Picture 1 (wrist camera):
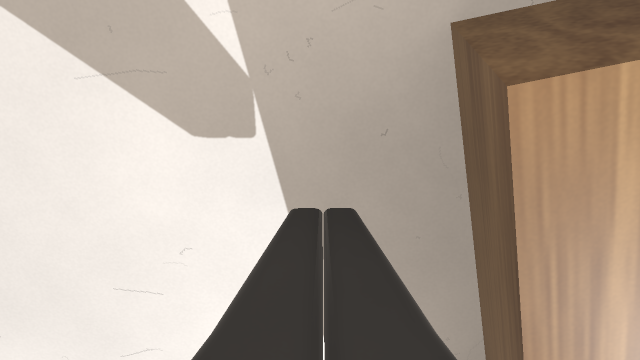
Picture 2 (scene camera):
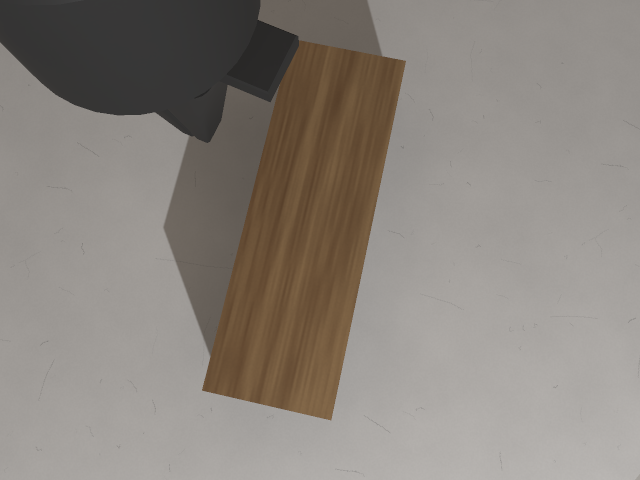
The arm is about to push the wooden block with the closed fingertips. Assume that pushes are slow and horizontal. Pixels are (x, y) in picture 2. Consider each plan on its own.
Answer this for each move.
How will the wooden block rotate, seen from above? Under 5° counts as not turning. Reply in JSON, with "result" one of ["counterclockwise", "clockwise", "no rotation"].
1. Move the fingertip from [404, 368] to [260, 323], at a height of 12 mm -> {"result": "clockwise"}
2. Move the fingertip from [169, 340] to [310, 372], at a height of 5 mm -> {"result": "counterclockwise"}
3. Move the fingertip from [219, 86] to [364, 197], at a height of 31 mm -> {"result": "clockwise"}
